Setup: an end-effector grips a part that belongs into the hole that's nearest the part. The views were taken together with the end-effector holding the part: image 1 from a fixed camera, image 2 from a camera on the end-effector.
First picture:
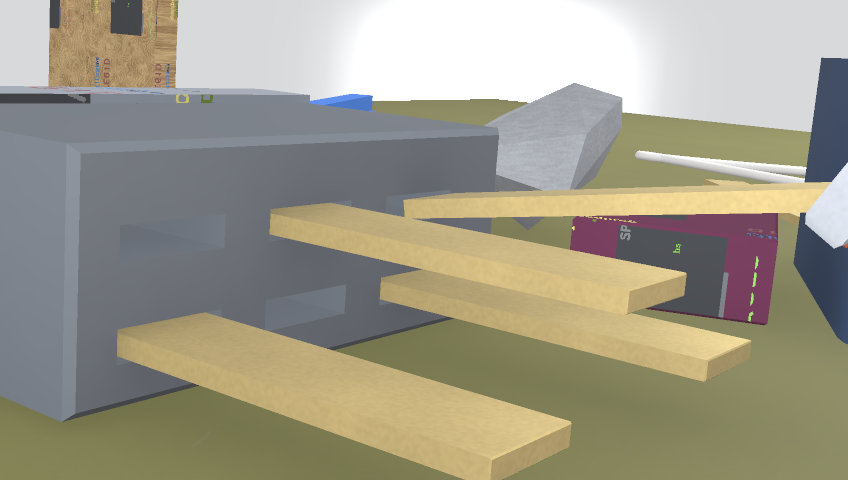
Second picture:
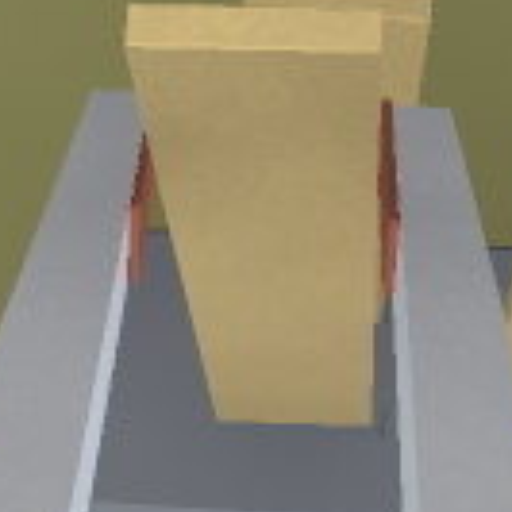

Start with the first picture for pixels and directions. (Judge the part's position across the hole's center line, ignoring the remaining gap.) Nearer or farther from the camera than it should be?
farther

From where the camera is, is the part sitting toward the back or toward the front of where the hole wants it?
back

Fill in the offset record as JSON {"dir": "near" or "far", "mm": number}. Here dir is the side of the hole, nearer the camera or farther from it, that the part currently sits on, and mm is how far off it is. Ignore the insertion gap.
{"dir": "far", "mm": 0.8}

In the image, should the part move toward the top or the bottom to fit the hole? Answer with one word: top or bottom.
bottom

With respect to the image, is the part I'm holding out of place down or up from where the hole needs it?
up

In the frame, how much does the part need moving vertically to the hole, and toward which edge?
0.6 mm, toward the bottom edge

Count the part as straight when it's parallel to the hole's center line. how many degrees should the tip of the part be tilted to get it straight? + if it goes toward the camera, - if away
-2°

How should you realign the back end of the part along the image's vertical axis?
Tilt it down
